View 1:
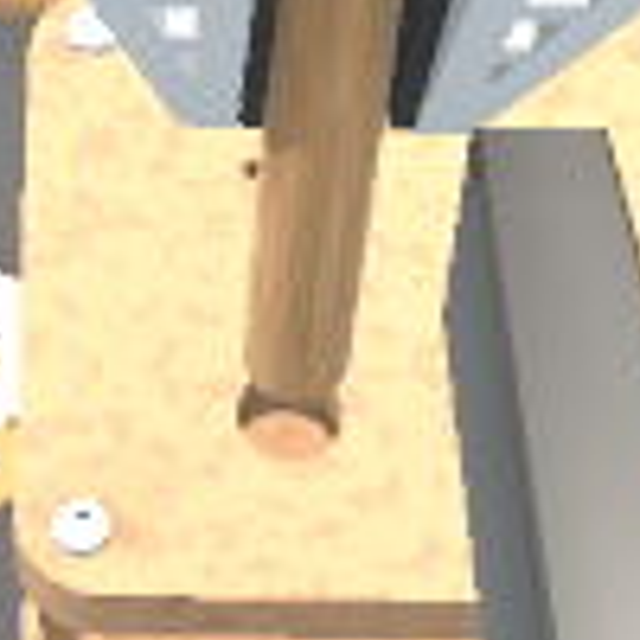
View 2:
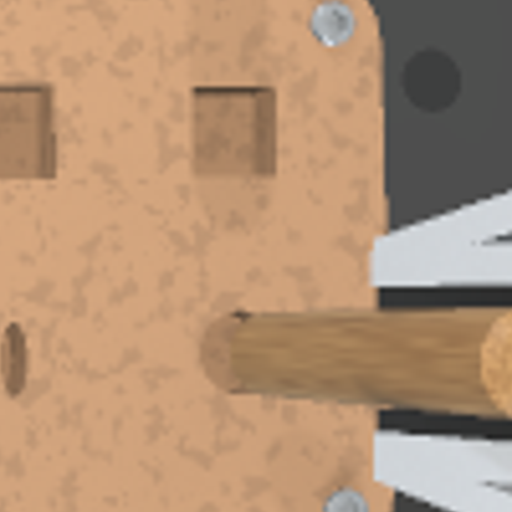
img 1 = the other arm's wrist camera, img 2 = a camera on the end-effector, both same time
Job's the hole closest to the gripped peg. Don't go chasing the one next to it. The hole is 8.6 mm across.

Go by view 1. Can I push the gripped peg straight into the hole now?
Yes. It's lined up and straight, so slide it straight in.
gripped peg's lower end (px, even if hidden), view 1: (295, 363)
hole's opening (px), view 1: (289, 414)
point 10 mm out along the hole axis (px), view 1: (296, 351)
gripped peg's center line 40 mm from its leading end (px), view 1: (330, 60)
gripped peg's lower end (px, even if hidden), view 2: (266, 354)
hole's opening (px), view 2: (240, 352)
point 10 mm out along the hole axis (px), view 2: (272, 354)
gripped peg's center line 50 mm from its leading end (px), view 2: (482, 361)
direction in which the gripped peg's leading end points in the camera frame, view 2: [-0.26, 0.05, 0.96]
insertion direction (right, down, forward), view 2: [-0.26, 0.05, 0.97]
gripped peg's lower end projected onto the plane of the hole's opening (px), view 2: (240, 352)
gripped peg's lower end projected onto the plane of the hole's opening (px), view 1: (289, 414)
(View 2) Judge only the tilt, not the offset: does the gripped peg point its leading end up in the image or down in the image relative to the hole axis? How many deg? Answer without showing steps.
down, 0.1°
